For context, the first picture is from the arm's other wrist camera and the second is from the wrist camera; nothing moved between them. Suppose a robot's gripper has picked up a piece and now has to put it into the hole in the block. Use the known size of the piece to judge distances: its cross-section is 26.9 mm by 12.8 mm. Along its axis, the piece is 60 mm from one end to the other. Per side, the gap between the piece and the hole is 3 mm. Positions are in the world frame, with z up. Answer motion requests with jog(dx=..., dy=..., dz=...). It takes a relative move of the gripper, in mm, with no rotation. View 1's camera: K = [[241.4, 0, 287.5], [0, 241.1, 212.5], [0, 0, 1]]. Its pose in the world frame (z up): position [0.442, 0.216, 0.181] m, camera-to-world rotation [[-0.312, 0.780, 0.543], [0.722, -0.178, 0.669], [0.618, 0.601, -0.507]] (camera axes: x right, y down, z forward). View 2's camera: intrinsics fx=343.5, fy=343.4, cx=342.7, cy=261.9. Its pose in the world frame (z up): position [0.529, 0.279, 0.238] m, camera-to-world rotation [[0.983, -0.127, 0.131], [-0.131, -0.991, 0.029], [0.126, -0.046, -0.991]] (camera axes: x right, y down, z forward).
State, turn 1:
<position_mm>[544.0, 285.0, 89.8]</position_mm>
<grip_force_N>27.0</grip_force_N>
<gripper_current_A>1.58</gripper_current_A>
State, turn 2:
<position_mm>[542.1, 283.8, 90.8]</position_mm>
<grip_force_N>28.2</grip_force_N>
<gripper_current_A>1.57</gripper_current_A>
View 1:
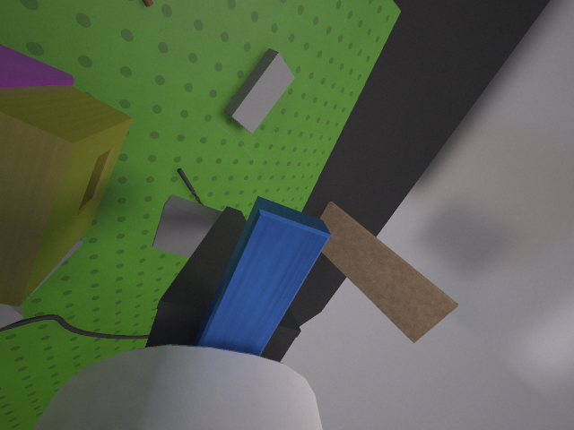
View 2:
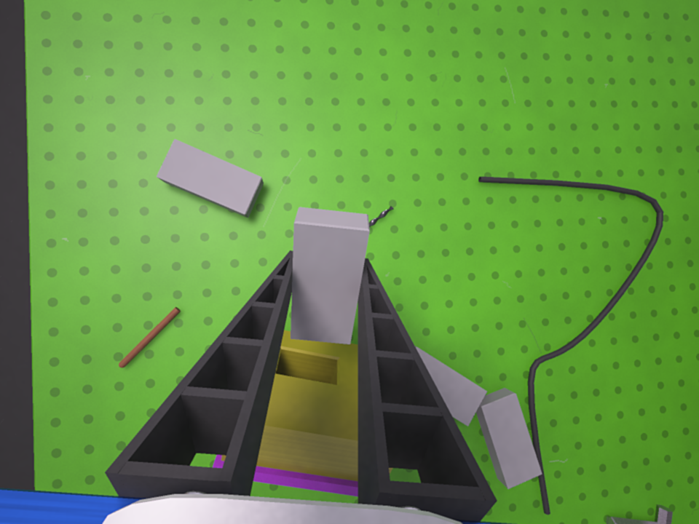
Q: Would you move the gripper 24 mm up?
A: jog(dx=0.0, dy=0.0, dz=24.0)

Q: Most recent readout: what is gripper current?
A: 1.57 A
